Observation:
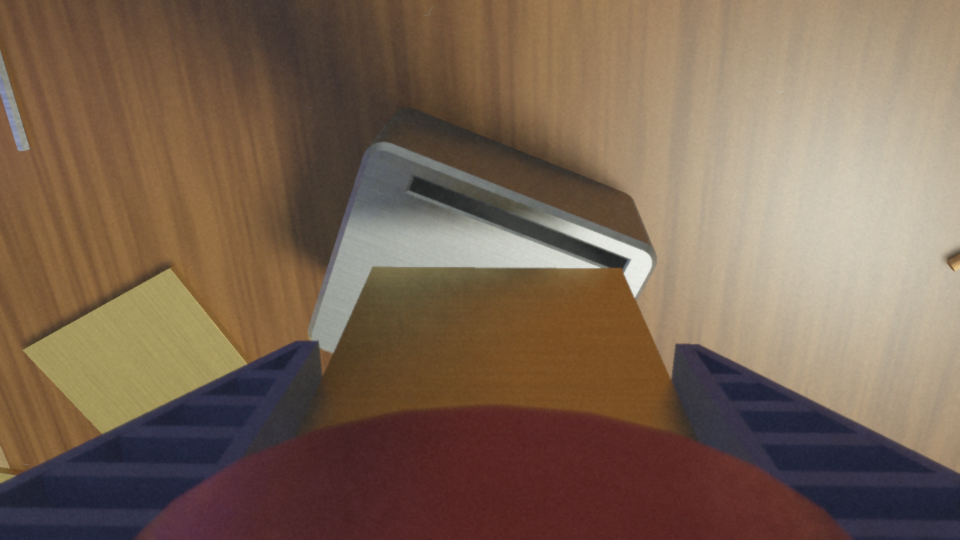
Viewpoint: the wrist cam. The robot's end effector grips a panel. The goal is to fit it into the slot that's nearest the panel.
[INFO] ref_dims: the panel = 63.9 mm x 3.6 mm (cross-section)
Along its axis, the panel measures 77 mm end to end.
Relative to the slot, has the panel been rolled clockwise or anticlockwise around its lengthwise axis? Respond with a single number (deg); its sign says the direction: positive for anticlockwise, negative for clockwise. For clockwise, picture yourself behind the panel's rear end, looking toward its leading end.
21

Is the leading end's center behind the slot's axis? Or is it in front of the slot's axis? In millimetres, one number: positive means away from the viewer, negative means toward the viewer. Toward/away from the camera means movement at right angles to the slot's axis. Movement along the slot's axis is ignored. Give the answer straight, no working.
6

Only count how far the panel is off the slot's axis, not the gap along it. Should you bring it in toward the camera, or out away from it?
In toward the camera

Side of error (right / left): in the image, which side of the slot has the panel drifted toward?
Left

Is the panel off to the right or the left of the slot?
It's off to the left.

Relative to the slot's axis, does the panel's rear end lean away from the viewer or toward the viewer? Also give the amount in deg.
toward, 3 deg

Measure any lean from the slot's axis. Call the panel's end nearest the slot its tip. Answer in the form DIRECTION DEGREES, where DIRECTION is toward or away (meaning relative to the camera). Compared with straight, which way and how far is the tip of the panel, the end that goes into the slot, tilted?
away 3

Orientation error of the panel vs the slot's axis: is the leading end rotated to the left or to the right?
left

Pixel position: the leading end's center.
[496, 273]

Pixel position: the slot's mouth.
[519, 226]

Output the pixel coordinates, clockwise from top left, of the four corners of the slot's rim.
[413, 177], [628, 260], [621, 273], [408, 191]

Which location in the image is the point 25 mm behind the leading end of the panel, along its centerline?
[496, 315]

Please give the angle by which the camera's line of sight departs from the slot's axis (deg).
22 deg

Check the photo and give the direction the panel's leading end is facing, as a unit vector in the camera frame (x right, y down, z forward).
[0.02, -0.38, 0.93]

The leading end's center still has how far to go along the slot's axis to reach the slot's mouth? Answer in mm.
19 mm

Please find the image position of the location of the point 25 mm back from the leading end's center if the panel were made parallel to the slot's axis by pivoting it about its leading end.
[492, 321]

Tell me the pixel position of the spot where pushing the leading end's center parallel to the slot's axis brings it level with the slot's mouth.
[499, 243]

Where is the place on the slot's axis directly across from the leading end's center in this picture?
[519, 254]
